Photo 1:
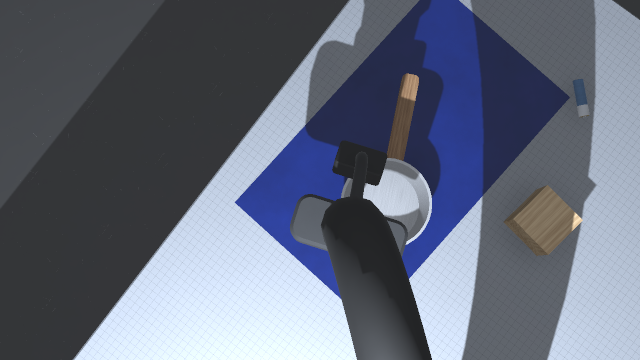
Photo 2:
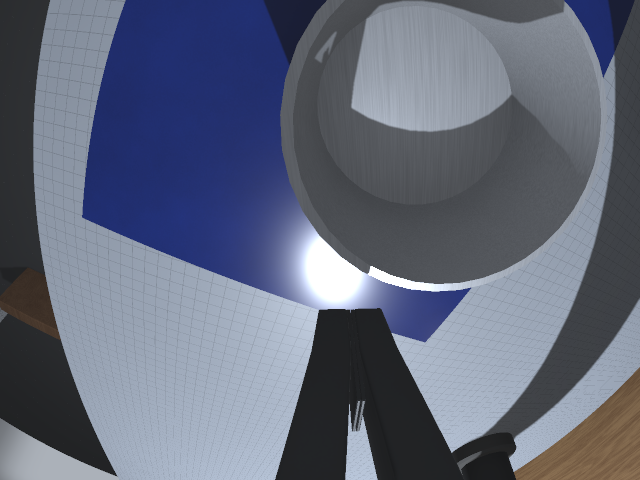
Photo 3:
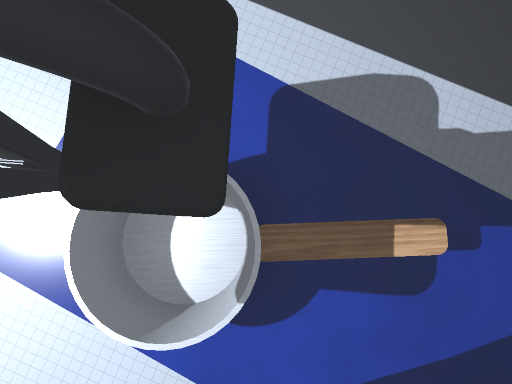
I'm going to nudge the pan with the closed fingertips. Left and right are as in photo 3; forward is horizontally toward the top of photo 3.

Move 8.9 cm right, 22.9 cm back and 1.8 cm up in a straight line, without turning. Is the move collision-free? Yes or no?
Yes
